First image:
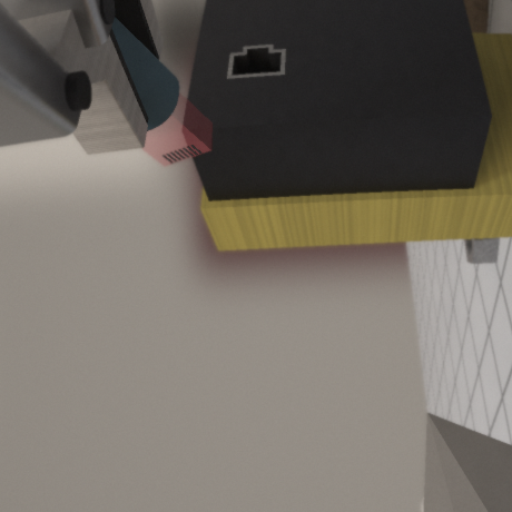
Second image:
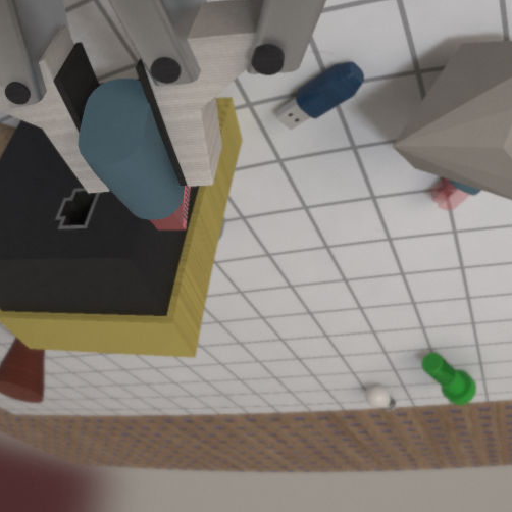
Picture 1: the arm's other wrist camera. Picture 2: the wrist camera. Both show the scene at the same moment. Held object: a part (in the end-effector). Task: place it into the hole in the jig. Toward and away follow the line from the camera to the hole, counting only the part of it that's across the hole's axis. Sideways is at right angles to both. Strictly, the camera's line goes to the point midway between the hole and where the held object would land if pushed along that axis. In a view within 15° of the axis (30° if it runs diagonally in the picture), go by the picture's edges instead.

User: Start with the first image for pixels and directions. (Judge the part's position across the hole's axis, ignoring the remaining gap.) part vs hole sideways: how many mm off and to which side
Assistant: 20 mm, left

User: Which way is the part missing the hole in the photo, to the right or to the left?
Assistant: It's missing it to the left.

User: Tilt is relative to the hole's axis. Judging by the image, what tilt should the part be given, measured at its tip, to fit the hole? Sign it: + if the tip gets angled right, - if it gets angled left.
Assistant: -21°

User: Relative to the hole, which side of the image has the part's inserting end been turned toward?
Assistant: Right

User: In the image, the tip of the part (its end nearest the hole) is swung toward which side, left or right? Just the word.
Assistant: right

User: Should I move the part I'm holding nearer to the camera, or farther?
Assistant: I should move it farther.

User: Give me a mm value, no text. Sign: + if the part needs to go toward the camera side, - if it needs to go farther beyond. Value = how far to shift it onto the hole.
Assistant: -31
